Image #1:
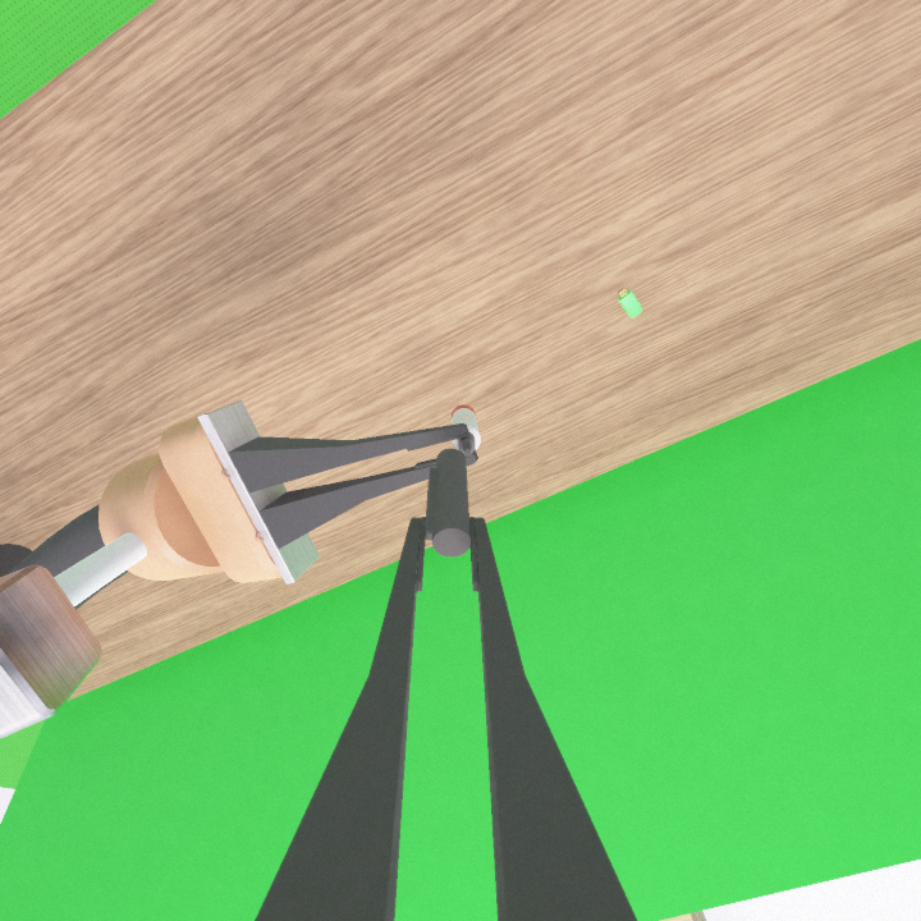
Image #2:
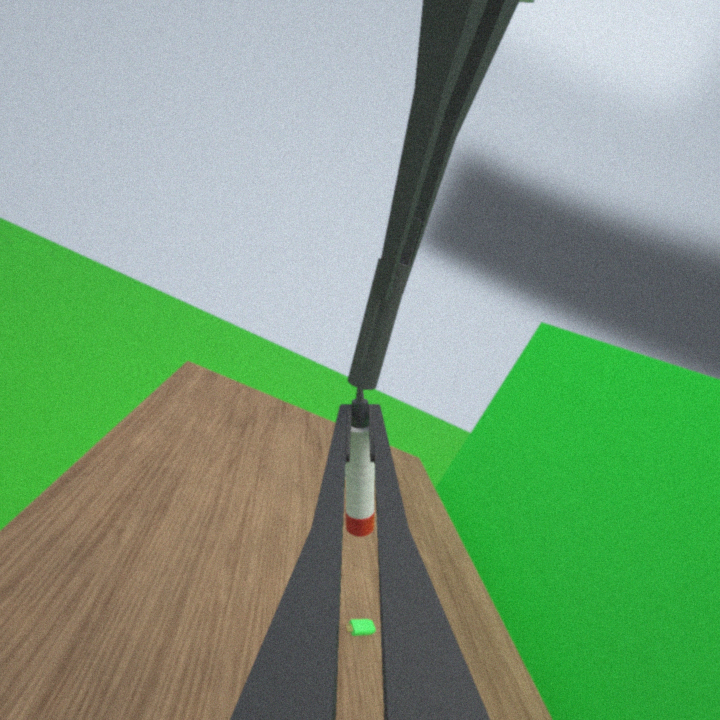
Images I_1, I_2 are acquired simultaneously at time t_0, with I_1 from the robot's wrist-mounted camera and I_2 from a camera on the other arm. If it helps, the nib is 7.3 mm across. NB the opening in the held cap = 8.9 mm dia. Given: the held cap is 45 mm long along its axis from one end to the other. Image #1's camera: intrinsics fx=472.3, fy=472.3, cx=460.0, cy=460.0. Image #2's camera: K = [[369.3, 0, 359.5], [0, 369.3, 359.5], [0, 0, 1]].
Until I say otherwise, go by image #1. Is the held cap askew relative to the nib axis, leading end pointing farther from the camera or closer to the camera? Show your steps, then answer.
If it were straight, the held cap would be seen about 17° from end-on
It's seen about 32° from end-on
Its rear end leans 32 - 17 = 15° farther from the camera, so its leading end points closer to the camera
Answer: closer
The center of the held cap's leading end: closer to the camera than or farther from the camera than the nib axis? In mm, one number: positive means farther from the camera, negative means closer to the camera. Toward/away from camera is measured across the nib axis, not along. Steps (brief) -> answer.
Image #1: leading end at (451, 460), nib at (467, 451)
Image #2: leading end at (361, 383), nib at (360, 384)
Let g be the gap along the axis, d the offset away from image #1's camera, and s the offset to the right in image #1
s ≈ -6.4 mm
In image #1 it looks 2.7 mm out along the axis: 0.28 g + 0.96 d + 0.06 s = 2.7
In image #2 it looks 0.3 mm out along the axis: 0.96 g - 0.08 d + 0.27 s = 0.3
Solving: g = 2.3 mm, d = 2.5 mm
Answer: 2.5
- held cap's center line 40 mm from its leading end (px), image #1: (451, 531)
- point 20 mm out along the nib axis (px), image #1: (469, 468)
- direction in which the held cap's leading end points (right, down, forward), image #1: [-0.02, -0.53, 0.85]
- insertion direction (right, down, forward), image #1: [-0.02, -0.30, 0.96]
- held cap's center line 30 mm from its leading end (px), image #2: (382, 306)
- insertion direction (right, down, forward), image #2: [0.00, 0.98, 0.22]
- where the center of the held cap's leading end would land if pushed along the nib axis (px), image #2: (361, 389)
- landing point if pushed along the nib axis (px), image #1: (451, 459)
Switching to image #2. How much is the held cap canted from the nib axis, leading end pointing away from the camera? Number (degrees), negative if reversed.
5
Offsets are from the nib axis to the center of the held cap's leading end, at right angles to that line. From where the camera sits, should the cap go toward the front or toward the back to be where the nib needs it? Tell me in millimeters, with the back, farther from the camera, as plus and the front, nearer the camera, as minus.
+6.9 mm
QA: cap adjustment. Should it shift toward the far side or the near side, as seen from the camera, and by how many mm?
Far side, 6.9 mm
